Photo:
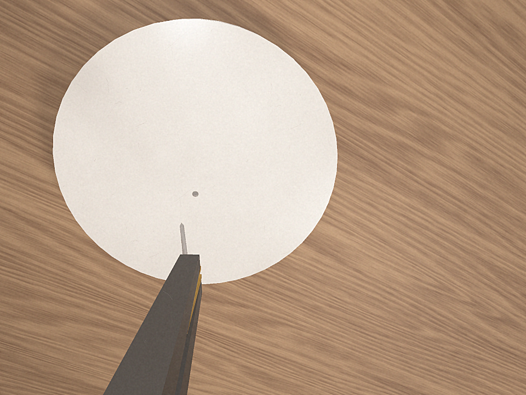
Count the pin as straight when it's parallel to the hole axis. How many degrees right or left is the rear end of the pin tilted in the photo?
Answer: 8° right.
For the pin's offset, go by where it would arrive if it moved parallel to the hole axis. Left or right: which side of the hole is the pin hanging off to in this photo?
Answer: left
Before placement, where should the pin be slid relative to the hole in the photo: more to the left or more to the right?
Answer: It should be slid more to the right.
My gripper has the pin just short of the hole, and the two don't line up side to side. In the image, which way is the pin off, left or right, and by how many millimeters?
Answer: Left, 5 mm
